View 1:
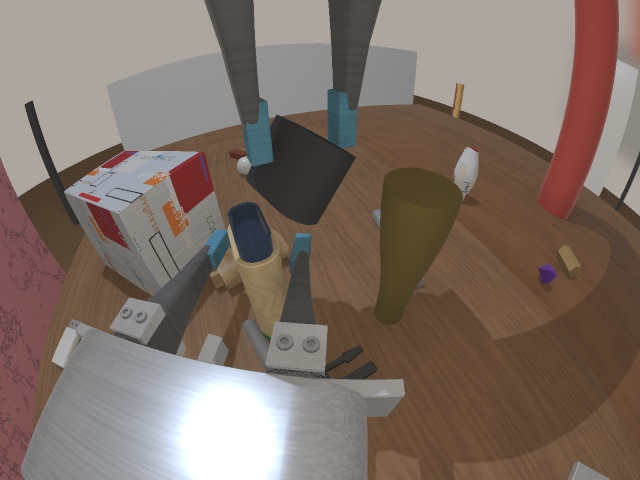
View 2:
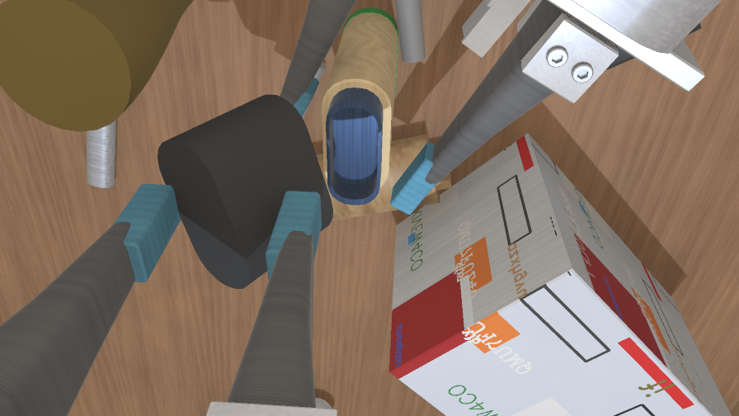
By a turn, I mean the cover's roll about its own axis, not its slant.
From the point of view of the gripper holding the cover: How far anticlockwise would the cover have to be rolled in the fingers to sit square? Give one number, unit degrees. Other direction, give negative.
-21

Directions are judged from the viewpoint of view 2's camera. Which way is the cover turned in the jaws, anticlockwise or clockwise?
Anticlockwise
